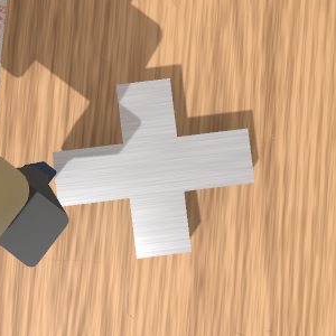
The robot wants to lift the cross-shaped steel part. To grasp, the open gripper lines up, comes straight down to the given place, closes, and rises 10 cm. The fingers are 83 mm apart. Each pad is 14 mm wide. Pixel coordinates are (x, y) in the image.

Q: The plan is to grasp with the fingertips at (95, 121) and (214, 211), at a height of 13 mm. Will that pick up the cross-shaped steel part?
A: Yes.
